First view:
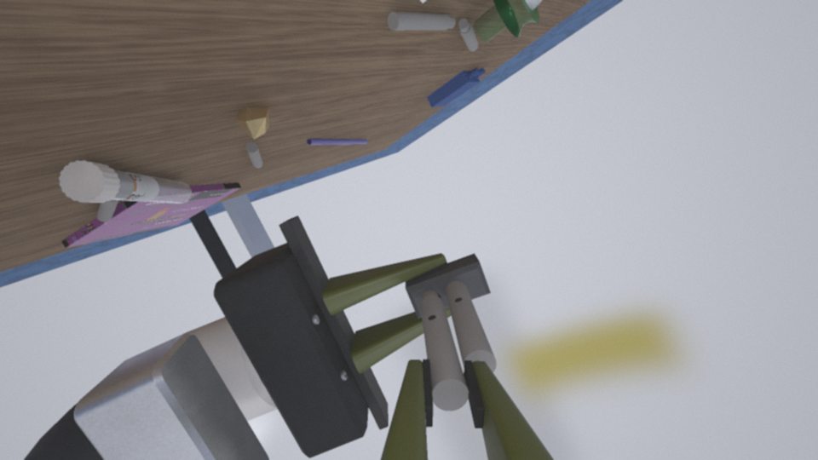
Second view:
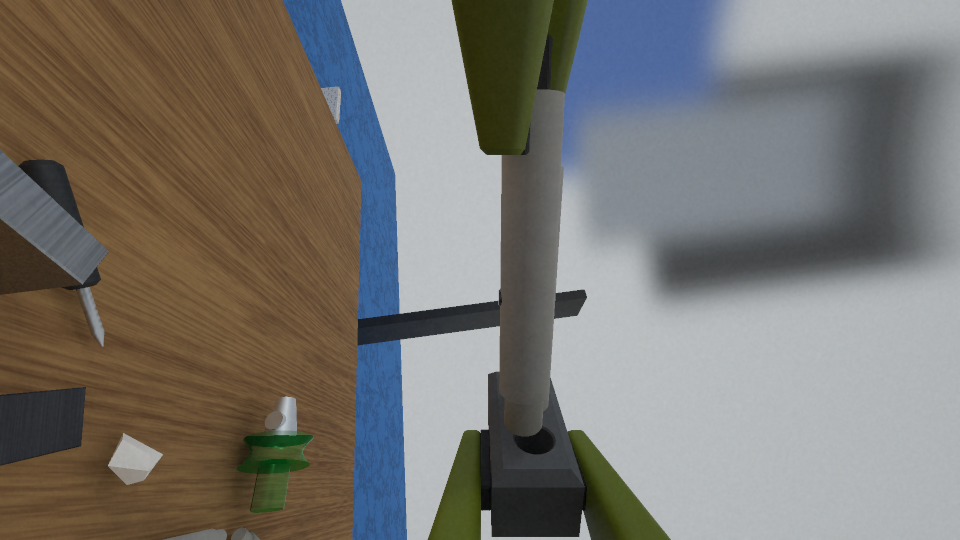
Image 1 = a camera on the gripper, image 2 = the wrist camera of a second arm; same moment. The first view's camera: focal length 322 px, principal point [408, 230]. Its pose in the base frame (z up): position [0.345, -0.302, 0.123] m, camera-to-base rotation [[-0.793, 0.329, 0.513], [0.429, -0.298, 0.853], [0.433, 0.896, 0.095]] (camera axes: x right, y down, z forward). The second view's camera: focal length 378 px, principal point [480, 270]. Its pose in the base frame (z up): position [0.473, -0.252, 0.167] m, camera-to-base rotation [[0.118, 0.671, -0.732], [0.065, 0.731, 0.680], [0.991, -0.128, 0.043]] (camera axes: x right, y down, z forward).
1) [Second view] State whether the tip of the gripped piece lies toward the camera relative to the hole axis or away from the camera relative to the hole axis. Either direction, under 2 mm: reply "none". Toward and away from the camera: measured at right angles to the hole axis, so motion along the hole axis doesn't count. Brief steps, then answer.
The second view: leading end at [523, 424], hole at [534, 438]
The first view: leading end at [430, 298], hole at [431, 299]
Let g be the gap along the axis, d the offset away from the second view's camera, and s the offset to the right in the second view
s ≈ -2.8 mm
In the second view it looks 2.8 mm out along the axis: 0.75 g + 0.66 d + 0.01 s = 2.8
In the first view it looks -0.7 mm across the axis (right is positive): 1.0 d + 0.08 s = -0.7
Solving: g = 4.2 mm, d = -0.5 mm
So: none
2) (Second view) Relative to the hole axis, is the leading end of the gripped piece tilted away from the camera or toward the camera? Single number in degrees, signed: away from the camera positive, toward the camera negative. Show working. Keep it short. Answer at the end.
If it were straight, the gripped piece would be seen about 50° from end-on
It's seen about 52° from end-on
Its tail end leans 52 - 50 = 2° away from the camera, so its leading end points toward the camera
So: -2
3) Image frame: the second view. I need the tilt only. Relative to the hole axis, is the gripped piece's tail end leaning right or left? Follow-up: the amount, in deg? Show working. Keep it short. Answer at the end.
Leading end at [523, 424]
50 mm back along its center line: [529, 209]
If it were straight, that would be at [531, 210]
The difference has a component of 2.5 px left
At about 5.12 px/mm, that's 2.5 / 5.12 = 0.5 mm
Its tail end leans asin(0.5 / 50) = 1° that way, so its leading end points right
So: left, 1°
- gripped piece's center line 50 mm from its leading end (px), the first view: [442, 354]
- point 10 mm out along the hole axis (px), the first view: [433, 308]
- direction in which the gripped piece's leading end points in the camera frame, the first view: [-0.02, -0.21, 0.98]
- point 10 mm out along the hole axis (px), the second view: [536, 402]
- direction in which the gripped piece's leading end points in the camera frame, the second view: [0.00, 0.96, 0.27]
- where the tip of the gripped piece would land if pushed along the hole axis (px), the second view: [522, 438]
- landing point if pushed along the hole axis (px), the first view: [430, 294]
